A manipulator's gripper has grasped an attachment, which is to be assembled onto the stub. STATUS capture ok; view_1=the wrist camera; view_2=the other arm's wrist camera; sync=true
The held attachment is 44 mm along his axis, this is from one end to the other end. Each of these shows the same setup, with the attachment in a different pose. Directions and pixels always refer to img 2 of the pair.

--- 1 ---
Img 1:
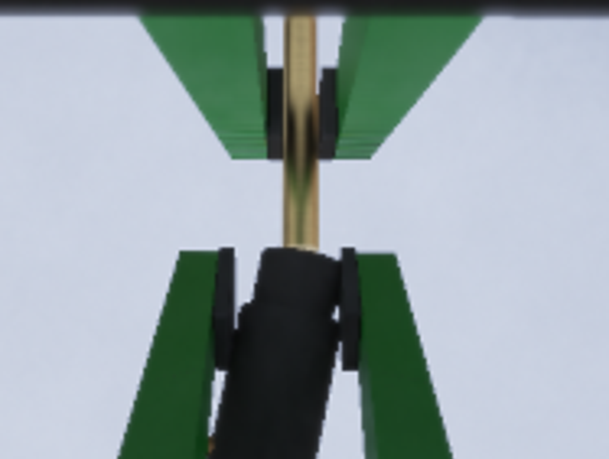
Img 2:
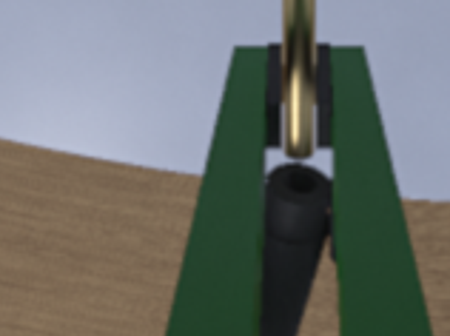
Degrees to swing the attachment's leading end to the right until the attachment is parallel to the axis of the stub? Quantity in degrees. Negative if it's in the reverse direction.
-10.6
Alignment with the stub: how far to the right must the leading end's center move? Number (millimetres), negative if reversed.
-0.2
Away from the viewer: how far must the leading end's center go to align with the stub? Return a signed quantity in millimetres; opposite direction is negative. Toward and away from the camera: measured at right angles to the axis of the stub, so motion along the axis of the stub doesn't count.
6.1
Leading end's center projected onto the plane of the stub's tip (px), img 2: (300, 171)

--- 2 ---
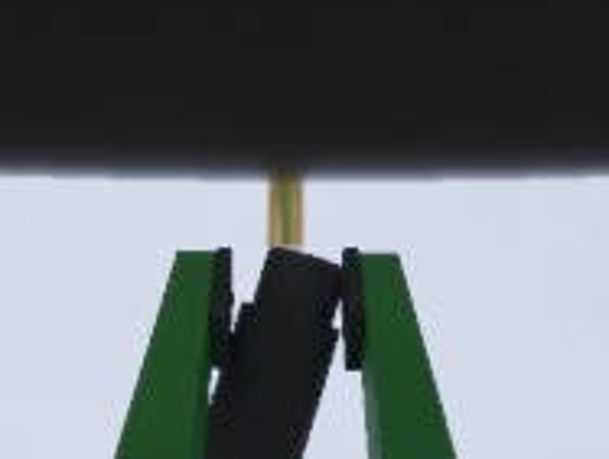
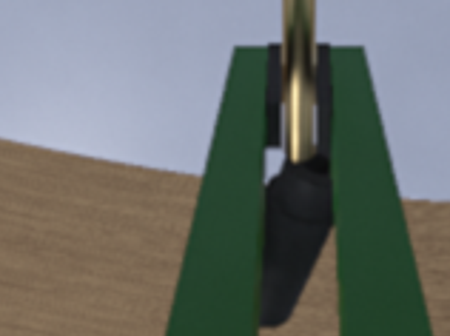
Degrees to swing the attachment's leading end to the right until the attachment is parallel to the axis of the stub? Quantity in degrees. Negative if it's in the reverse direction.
-16.1
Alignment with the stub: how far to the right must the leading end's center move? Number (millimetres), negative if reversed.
-3.5
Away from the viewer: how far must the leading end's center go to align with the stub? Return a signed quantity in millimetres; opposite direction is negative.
1.2
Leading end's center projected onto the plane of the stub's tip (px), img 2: (317, 155)

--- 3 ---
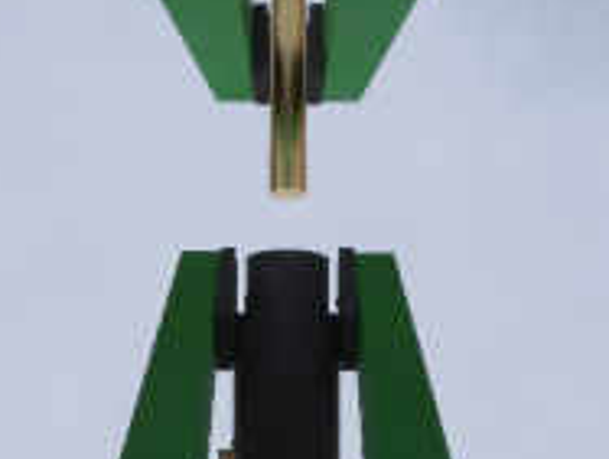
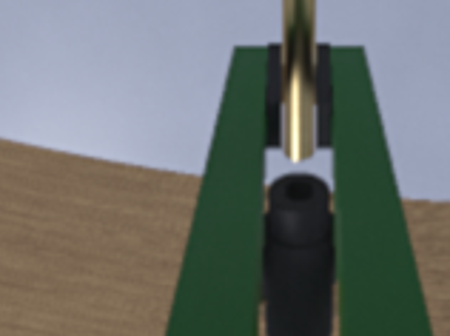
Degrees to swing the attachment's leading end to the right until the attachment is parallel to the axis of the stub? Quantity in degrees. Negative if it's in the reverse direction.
0.0
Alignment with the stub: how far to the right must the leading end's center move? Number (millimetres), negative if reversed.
0.0
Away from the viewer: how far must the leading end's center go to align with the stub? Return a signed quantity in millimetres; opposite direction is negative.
0.0
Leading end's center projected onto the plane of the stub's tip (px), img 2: (299, 151)

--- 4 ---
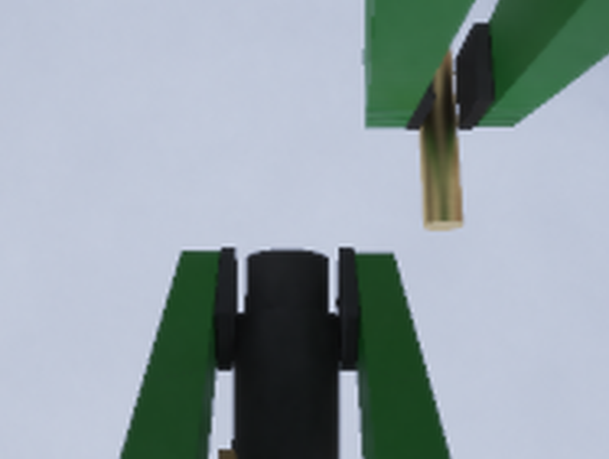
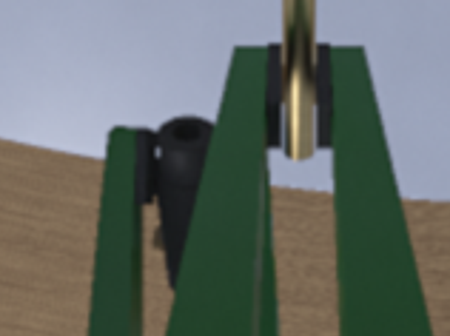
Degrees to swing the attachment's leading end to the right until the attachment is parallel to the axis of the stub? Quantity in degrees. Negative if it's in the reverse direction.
0.0
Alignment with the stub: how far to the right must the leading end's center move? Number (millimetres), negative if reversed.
21.6
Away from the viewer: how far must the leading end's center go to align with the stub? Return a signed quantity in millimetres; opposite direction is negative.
-10.8
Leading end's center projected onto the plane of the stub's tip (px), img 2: (186, 122)

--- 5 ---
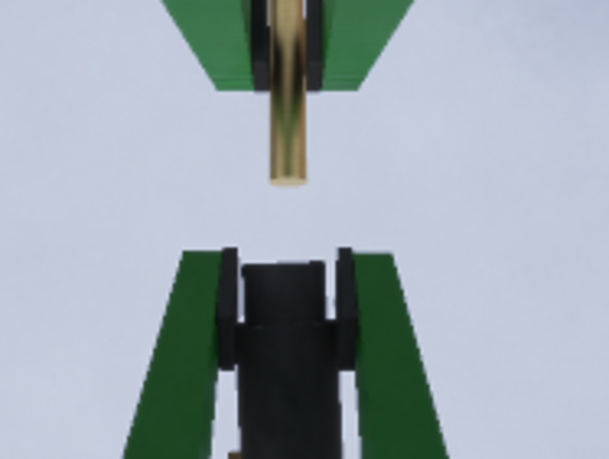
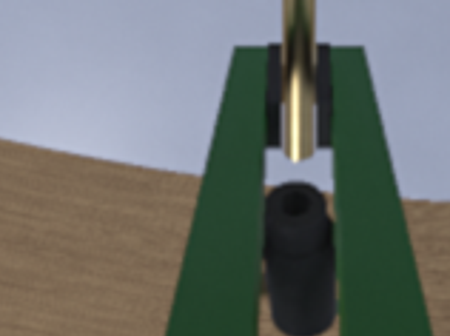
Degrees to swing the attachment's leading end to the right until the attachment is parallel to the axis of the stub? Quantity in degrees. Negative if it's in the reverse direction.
2.5
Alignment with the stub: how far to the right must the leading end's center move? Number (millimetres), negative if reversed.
0.8
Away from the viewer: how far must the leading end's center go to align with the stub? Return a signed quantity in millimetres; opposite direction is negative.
0.9
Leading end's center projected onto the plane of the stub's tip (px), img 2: (294, 153)

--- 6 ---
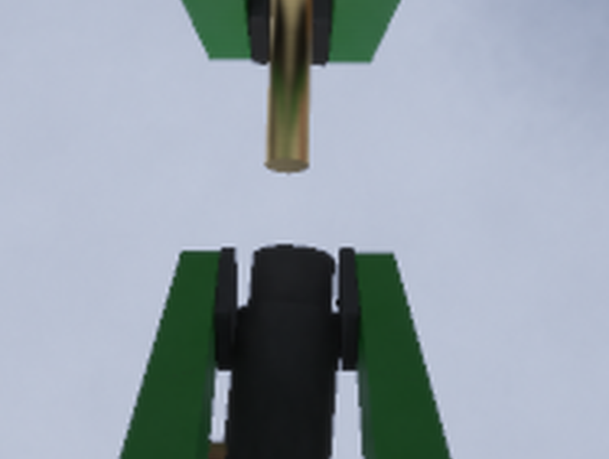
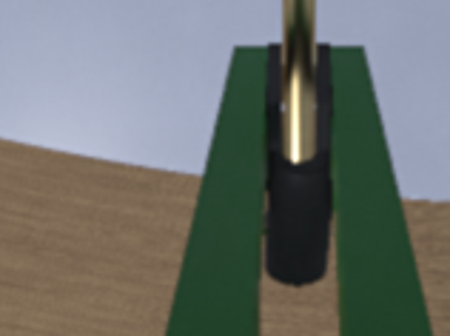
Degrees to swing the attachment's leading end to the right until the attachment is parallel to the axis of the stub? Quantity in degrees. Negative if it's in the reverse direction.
-2.8
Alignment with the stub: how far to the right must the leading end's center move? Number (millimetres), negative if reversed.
-1.3
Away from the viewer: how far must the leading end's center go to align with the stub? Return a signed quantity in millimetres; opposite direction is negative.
-20.4
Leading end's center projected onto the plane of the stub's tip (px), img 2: (305, 92)
